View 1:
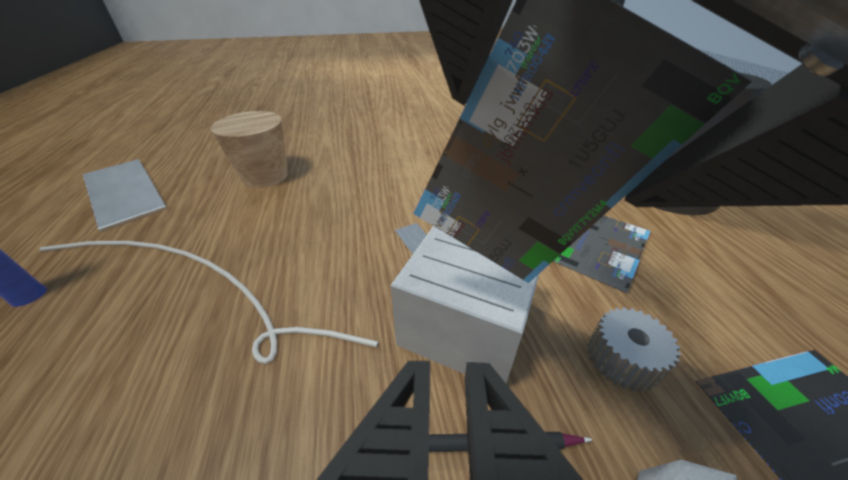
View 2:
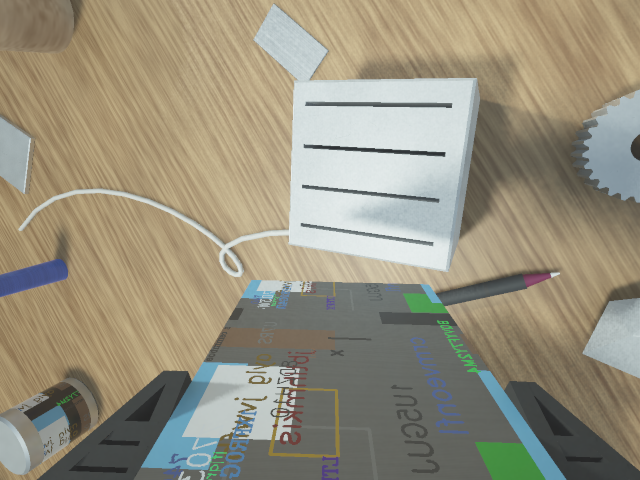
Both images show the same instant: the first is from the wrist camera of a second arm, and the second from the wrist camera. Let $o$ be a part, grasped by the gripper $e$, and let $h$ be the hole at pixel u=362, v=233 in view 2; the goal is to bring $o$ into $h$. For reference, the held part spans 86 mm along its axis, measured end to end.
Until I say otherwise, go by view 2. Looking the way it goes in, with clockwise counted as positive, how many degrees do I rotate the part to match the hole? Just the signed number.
+2
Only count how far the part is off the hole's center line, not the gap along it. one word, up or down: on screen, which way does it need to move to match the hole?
up
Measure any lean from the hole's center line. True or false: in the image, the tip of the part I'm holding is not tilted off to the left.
False
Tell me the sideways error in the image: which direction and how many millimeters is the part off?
Right, 5 mm
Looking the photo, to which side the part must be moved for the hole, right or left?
Left
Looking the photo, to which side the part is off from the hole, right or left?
Right
